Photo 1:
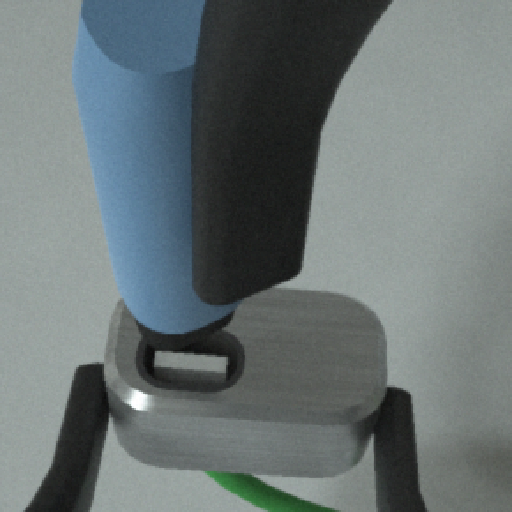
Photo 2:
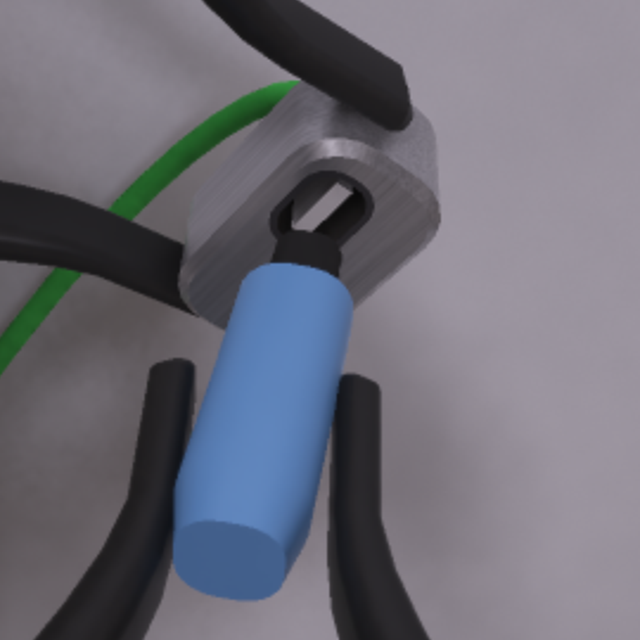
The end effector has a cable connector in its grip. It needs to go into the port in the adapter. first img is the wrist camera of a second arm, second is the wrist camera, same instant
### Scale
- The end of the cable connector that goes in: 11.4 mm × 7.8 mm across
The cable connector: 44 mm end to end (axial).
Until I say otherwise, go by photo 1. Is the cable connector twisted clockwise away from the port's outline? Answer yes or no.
No

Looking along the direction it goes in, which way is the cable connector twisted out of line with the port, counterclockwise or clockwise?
It's twisted 33° counterclockwise out of line.

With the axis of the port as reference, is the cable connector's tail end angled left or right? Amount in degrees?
left, 1 deg

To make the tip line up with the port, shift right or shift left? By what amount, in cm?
right, 0.05 cm

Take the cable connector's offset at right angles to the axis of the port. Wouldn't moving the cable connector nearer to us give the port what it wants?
No

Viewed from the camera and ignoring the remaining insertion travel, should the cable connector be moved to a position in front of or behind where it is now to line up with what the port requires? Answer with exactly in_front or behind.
behind

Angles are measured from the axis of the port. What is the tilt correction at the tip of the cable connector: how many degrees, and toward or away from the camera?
9° toward the camera

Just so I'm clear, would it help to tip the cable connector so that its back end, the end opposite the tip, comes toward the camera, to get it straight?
No

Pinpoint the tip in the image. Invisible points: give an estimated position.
(185, 313)

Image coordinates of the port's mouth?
(190, 358)

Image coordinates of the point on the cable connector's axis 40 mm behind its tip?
(165, 52)

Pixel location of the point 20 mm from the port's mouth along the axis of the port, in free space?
(188, 253)

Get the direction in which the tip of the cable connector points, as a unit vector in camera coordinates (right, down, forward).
[-0.12, 0.39, 0.91]

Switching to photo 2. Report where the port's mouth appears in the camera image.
(321, 214)

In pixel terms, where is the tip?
(306, 270)

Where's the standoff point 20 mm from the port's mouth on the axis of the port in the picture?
(315, 330)

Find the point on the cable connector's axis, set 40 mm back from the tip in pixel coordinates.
(237, 531)

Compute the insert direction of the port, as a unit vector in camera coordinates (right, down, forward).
[-0.01, -0.75, 0.66]

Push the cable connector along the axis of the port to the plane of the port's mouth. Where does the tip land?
(310, 205)

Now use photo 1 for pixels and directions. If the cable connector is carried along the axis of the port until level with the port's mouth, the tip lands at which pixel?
(187, 369)

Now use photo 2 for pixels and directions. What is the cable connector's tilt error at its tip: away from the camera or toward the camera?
The tip is off by 5° away from the camera.

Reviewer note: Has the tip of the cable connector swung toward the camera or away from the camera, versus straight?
The tip has swung 5° away from the camera.

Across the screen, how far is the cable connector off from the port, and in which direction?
1.3 mm to the left

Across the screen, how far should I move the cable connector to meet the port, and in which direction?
1.3 mm to the right
